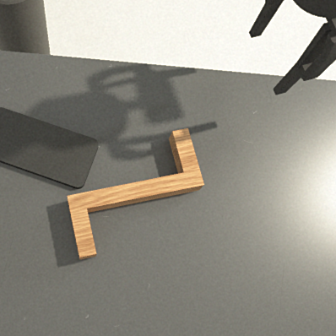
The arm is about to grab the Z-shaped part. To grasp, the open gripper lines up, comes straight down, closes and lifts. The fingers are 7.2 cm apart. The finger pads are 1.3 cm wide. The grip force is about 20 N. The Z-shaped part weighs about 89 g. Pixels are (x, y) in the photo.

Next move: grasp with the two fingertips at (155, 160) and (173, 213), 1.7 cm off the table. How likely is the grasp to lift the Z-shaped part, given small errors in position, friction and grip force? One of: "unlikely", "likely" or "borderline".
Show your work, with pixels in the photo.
Way in: clear.
The fingers overlap it by 0.8 cm from their tips.
Width at the pads: 2.1 cm
Once gripped, the pads press on it head-on.
Weight: about 89 g
Center of mass: (134, 192), 3.8 cm horizontally from the middle of where it's gripped
The pads can hold that.
Answer: likely
